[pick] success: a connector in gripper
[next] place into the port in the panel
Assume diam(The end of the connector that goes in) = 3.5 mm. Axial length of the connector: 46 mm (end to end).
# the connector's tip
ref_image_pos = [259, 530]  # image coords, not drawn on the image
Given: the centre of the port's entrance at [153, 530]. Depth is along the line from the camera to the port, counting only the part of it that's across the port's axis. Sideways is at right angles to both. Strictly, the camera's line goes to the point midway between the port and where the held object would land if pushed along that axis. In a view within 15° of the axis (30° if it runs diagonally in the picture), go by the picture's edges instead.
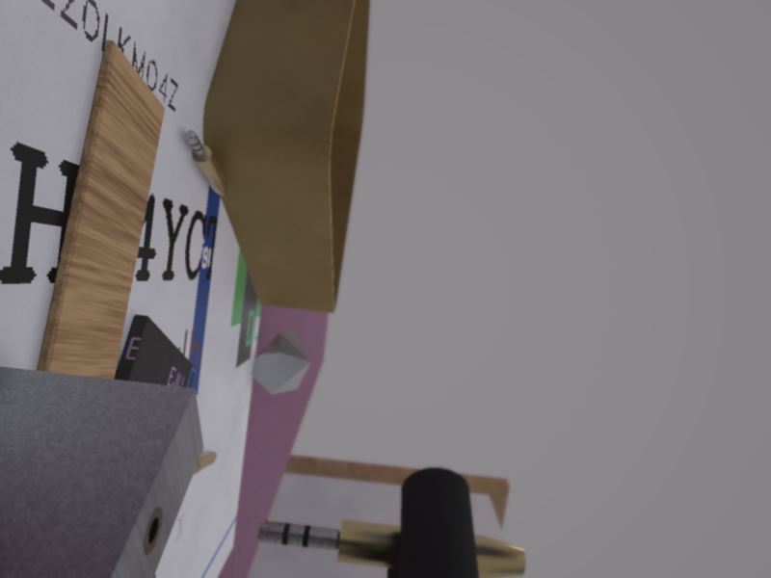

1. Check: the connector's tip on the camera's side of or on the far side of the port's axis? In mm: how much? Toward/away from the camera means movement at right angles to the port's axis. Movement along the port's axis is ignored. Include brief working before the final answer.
Tip at [259, 530], port at [153, 530]
Gap along the axis ≈ 17.2 mm
Pushed straight in, it lands at [160, 520]
Its miss has a component of 4.2 px away from the camera
Scale that way ≈ 1.8 px/mm
Offset = 4.2 / 1.8 = 2.3 mm
Final answer: 2.3 mm to the far side
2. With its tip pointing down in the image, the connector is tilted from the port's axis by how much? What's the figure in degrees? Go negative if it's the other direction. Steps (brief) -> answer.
Tip at [259, 530]
30 mm back along its center line: [430, 550]
If it were straight, that would be at [430, 549]
The difference has a component of 1.8 px down in the image
At about 6.33 px/mm, that's 1.8 / 6.33 = 0.3 mm
Its tail end leans asin(0.3 / 30) = 1° that way, so its tip points up in the image
Final answer: -1
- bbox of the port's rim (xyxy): [147, 517, 158, 544]
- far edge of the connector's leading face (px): [260, 530]
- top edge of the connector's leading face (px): [261, 523]
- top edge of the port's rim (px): [156, 517]
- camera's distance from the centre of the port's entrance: 10.6 cm
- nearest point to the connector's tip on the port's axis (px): [255, 541]
